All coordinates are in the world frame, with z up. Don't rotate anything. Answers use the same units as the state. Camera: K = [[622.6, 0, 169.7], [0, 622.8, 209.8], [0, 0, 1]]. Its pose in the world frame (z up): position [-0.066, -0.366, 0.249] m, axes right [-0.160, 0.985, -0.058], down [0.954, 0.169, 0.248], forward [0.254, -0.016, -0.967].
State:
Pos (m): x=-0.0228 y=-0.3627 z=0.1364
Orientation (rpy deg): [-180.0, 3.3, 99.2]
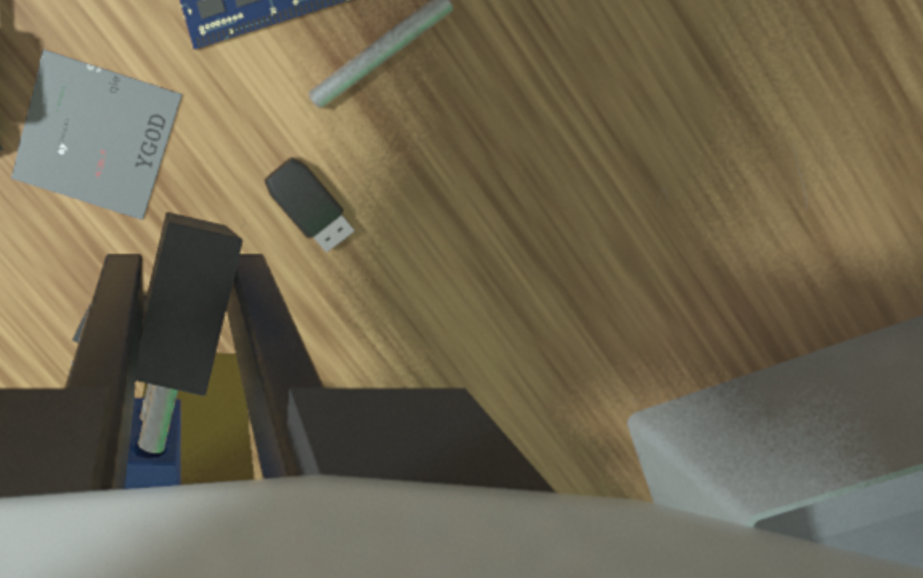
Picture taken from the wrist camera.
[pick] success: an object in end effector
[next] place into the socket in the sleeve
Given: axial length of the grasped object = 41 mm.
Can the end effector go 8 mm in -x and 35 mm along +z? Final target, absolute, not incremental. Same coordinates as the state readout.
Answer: x=-0.0308 y=-0.3627 z=0.1714
